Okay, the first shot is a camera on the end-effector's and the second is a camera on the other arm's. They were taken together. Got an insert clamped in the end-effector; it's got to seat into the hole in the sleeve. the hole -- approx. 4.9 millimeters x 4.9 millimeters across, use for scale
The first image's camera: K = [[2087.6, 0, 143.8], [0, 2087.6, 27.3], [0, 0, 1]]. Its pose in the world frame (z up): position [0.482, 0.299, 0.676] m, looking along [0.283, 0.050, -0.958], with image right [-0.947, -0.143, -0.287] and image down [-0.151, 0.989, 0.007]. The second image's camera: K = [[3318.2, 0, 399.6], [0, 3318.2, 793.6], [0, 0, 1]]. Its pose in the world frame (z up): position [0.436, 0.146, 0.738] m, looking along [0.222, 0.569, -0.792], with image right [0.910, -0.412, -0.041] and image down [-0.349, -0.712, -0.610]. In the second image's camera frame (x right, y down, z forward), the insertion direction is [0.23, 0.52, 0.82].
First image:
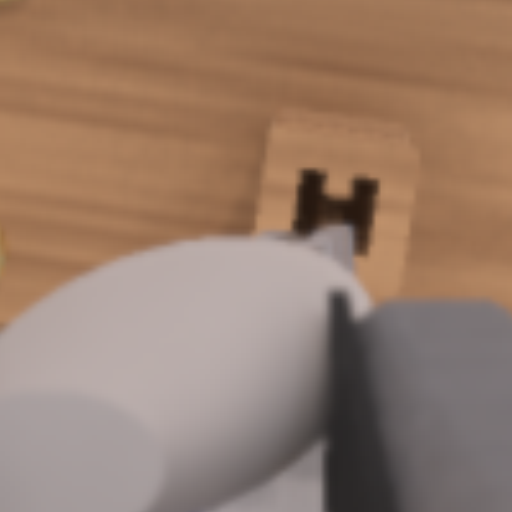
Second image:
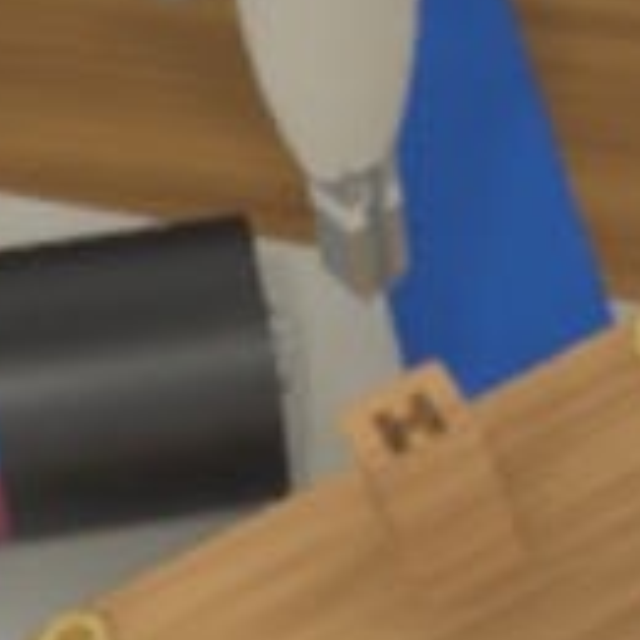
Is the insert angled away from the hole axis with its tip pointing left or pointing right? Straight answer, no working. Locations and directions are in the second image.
left

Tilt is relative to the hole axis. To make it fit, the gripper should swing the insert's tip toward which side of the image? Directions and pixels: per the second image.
Right

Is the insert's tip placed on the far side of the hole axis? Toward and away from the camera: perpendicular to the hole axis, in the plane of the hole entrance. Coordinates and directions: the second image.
yes

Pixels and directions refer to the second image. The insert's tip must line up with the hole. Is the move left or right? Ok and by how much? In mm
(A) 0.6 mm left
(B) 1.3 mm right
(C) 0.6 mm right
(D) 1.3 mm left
A

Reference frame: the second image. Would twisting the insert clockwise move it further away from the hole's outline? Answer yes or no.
No

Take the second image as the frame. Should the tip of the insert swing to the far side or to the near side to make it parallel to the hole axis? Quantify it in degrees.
1° to the far side
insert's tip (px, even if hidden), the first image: (319,265)
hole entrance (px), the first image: (334,212)
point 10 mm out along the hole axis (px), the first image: (336,235)
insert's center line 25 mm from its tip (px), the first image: (226,335)
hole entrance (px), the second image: (409,423)
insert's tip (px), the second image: (367,288)
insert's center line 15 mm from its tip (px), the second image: (348,140)
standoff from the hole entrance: 14.6 mm
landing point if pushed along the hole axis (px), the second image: (412,408)
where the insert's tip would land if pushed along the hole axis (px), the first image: (318,229)

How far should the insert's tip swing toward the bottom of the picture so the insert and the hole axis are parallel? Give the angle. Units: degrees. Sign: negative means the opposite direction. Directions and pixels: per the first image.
-2

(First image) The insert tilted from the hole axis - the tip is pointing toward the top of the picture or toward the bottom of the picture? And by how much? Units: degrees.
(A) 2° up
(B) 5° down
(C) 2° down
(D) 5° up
C
